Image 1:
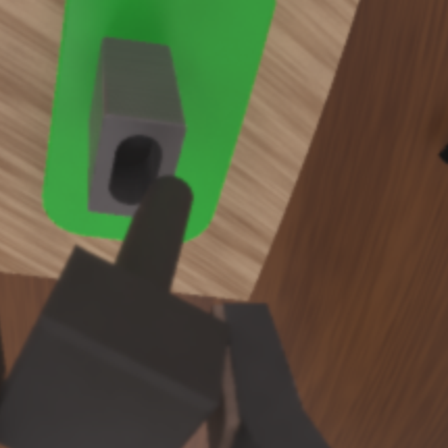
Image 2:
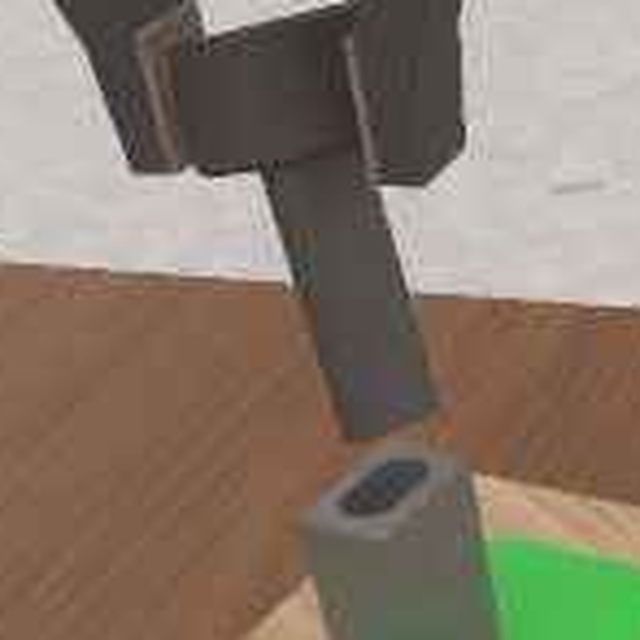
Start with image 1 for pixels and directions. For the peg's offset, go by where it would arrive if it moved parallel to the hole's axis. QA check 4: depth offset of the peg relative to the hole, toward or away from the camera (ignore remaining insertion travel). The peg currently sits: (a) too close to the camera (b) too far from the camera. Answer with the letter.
b
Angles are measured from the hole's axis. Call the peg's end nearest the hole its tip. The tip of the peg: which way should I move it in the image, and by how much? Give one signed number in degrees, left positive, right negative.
11°
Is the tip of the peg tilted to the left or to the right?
The tip is tilted to the right.
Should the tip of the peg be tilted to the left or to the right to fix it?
The tip should be tilted to the left.
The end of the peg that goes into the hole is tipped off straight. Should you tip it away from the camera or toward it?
toward
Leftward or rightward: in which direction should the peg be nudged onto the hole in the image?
Leftward
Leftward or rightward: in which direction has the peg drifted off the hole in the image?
Rightward
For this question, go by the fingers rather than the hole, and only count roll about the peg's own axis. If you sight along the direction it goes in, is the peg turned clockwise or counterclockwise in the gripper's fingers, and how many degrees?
Clockwise, 24 degrees
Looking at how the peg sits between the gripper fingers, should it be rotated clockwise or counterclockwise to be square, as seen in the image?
Counterclockwise
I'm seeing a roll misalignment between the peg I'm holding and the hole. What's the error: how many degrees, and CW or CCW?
14° CW
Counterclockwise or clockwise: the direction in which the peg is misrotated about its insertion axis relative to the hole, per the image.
clockwise
